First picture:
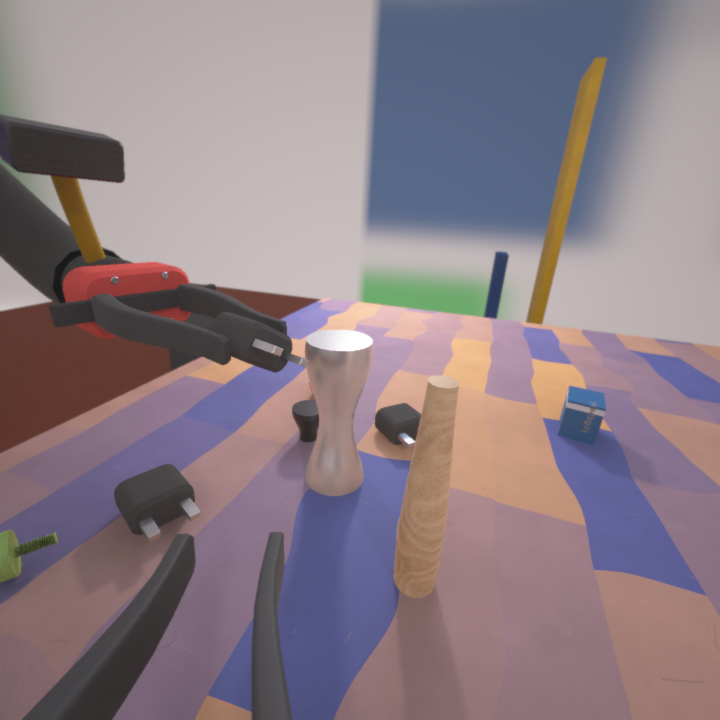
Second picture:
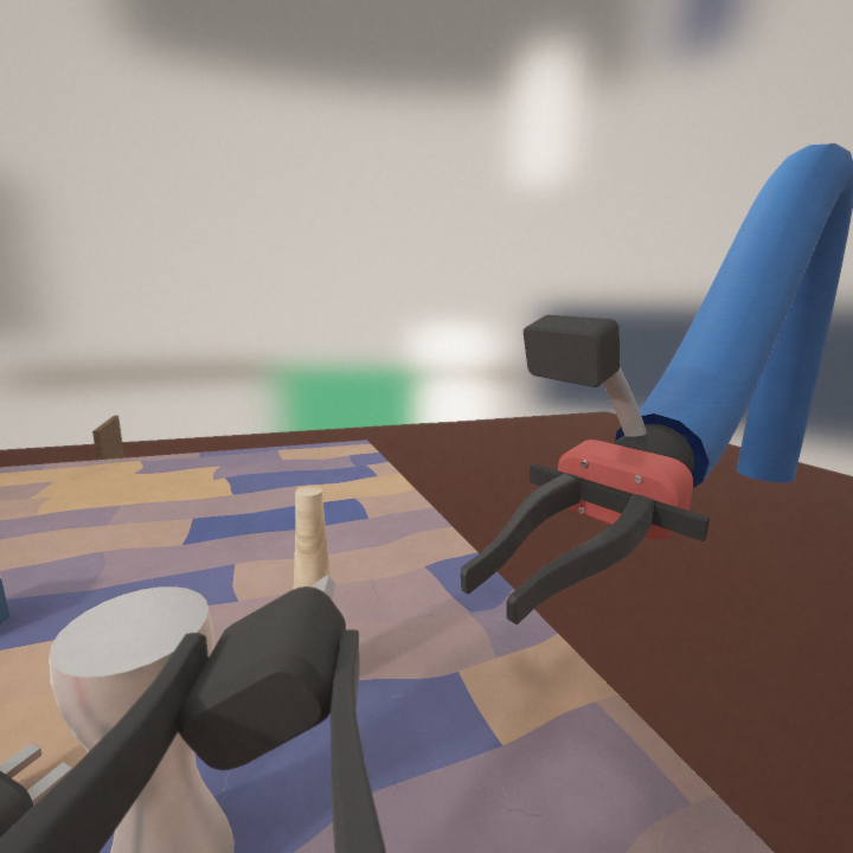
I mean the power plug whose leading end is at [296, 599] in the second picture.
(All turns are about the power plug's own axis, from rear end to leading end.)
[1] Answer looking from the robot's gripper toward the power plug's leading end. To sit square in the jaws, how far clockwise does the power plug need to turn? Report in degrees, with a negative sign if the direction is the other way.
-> 32

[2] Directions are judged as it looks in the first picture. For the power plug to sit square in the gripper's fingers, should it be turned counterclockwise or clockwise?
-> Counterclockwise

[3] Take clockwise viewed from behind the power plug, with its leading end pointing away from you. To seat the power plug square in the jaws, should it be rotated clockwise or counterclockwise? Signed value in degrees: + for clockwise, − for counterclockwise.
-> 32
